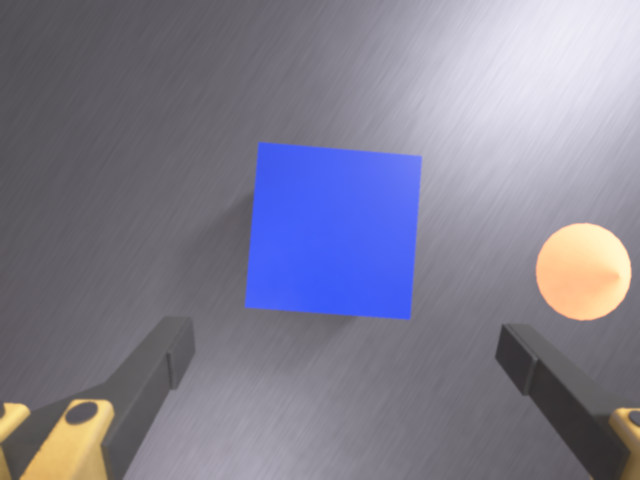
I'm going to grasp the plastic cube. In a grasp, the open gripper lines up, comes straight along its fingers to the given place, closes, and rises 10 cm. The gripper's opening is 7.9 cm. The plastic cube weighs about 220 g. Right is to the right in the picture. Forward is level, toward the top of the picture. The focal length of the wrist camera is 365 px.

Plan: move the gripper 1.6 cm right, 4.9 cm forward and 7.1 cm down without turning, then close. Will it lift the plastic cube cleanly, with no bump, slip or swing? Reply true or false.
false
